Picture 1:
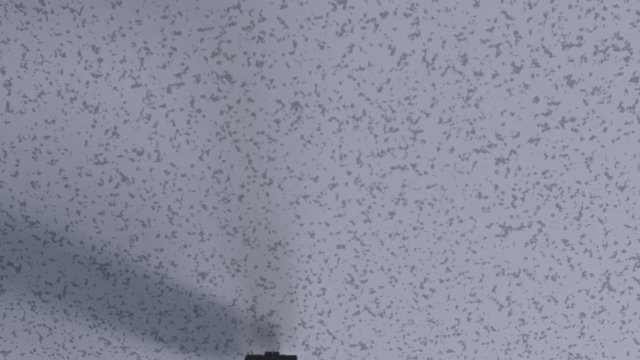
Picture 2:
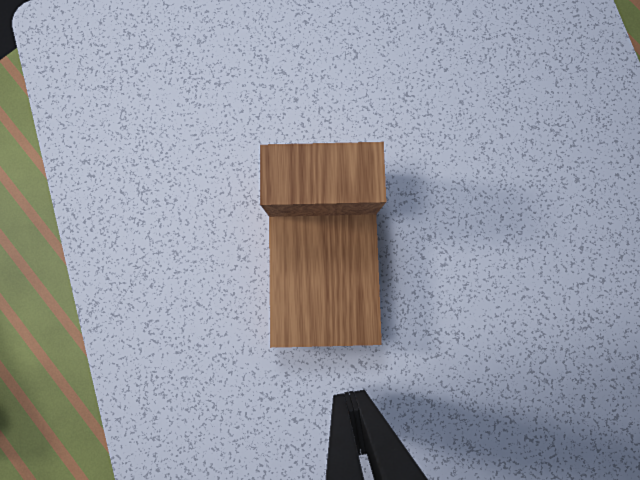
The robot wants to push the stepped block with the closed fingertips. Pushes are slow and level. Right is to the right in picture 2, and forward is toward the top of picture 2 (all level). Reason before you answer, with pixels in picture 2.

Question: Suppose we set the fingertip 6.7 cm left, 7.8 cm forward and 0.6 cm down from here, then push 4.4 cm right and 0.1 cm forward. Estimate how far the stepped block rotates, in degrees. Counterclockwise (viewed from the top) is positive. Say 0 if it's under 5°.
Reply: Center of mass: [323, 230]
Path: [210, 239] to [302, 237]
Looking along the push, its line passes 0.2 cm right of the center of mass.
That leaves almost no lever to turn it.
Answer: 0
